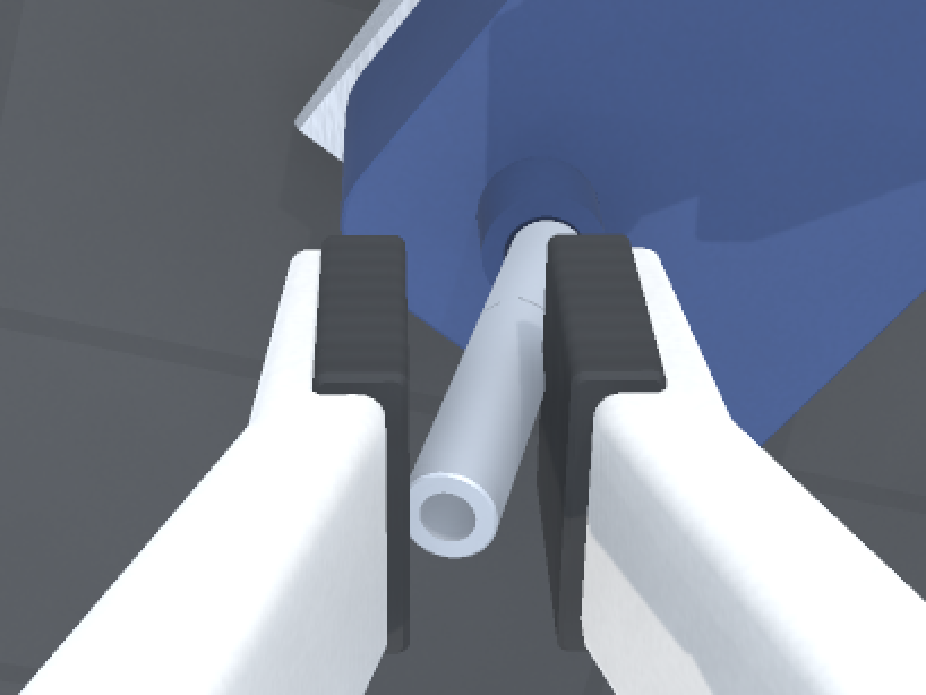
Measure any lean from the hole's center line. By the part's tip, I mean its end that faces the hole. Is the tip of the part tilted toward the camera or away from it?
away
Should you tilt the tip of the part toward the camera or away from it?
toward
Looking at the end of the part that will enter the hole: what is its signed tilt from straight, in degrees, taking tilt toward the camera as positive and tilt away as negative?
-3°
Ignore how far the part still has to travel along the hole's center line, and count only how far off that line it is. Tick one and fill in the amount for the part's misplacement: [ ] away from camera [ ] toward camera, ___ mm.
Toward camera, 1 mm
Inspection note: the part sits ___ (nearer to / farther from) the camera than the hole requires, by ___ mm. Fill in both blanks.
Nearer to, 1 mm
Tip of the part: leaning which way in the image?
Right
